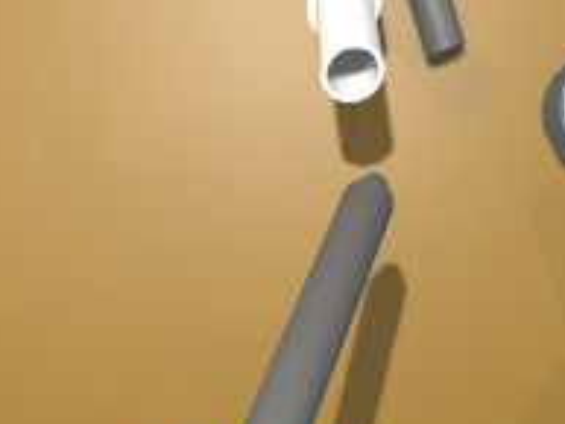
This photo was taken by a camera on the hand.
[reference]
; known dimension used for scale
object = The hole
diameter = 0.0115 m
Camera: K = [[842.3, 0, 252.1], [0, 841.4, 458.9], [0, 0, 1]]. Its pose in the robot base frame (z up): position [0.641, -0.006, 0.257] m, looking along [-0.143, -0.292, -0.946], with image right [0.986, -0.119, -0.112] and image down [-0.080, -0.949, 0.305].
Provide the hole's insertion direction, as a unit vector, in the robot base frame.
[-0.02, 0.61, -0.80]
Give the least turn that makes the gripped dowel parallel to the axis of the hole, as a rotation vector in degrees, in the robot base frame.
[2, 15, 11]
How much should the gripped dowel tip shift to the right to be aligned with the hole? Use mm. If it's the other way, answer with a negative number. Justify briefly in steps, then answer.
Tip at (376, 182), hole at (352, 73)
Gap along the axis ≈ 34.6 mm
Pushed straight in, it lands at (362, 85)
Its miss has a component of 8.6 px to the right
Scale that way ≈ 4.59 px/mm
Offset = 8.6 / 4.59 = 1.9 mm
So: -1.9
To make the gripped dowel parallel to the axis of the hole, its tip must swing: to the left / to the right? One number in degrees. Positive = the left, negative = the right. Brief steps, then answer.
Tip at (376, 182)
50 mm back along its center line: (303, 363)
If it were straight, that would be at (401, 371)
The difference has a component of 96.5 px to the left
At about 6.03 px/mm, that's 96.5 / 6.03 = 16.0 mm
Its tail end leans asin(16.0 / 50) = 19° that way, so its tip points to the right
So: +19
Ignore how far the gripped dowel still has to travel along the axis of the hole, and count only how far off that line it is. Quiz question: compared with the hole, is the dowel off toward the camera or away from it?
Away from it
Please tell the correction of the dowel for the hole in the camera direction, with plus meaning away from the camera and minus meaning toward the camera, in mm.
-3.5 mm
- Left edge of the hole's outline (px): (326, 78)
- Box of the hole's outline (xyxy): [326, 47, 378, 97]
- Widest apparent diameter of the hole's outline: 53 px
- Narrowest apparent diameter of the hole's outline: 48 px
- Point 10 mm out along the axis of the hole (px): (355, 98)
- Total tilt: 19 degrees
